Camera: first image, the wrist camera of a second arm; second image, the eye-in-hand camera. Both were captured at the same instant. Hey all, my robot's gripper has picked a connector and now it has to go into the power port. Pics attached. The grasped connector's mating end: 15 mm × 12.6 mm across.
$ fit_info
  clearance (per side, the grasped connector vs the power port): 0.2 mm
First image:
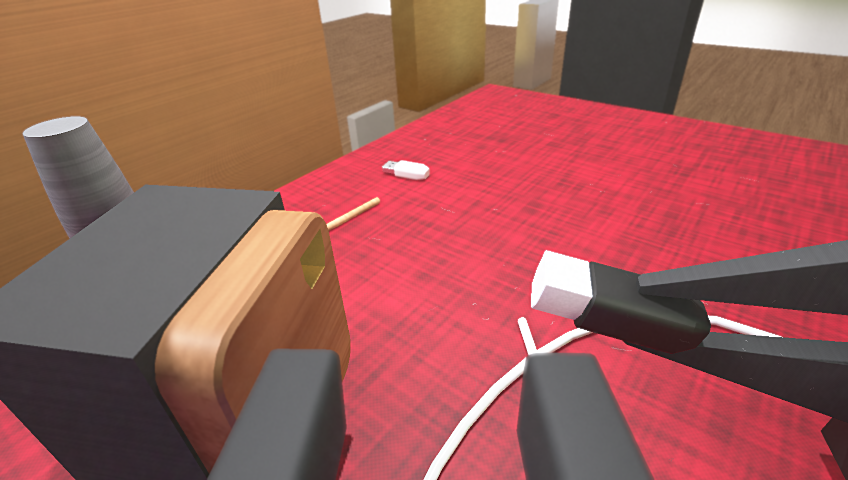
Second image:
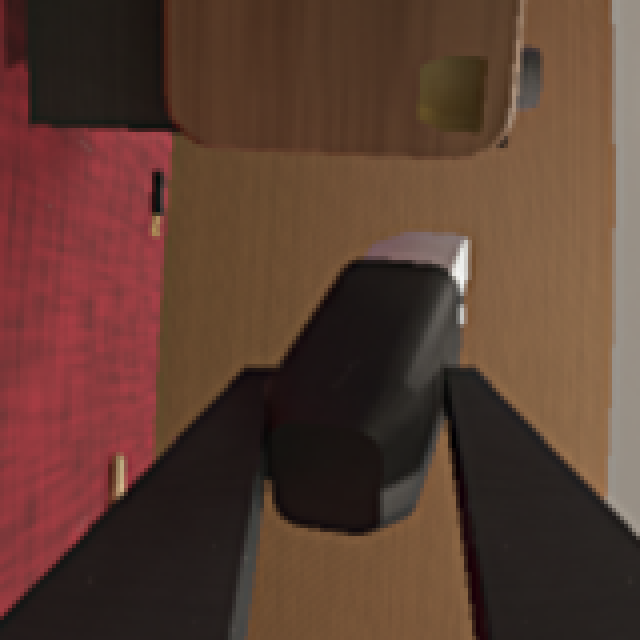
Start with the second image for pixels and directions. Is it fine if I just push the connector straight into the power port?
Not yet. Tilt the connector's tail end 13° to the right and 5° further from the camera, pivoting on its leading end. Twist it 3° clockwise, as seen from its tail end. Move the connector 12 mm to the right and 7 mm nearer to the camera. Then slide it straight in.
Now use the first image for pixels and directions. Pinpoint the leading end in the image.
[538, 281]
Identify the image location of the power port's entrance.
[314, 260]
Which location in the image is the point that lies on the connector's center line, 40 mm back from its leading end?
[670, 317]
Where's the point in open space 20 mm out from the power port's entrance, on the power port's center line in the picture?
[380, 265]
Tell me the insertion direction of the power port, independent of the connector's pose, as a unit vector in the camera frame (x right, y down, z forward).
[-0.98, -0.07, 0.18]
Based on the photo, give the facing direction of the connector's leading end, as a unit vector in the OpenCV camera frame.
[-0.96, -0.26, 0.05]
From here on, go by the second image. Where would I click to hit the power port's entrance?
[452, 94]
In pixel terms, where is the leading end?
[418, 282]
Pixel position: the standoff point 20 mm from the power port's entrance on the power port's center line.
[462, 122]
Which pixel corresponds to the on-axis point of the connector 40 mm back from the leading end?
[346, 437]
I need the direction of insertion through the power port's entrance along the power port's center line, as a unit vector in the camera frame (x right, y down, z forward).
[0.00, -0.27, 0.96]
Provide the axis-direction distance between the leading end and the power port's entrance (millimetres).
65 mm
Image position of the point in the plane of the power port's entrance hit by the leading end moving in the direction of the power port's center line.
[400, 141]
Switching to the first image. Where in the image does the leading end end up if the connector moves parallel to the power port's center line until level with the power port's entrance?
[331, 265]
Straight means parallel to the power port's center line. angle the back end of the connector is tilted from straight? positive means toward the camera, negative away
-8°
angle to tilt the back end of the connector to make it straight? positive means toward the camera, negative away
+8°
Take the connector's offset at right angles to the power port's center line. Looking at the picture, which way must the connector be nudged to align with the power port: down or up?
Up
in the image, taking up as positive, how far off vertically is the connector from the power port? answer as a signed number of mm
-1 mm
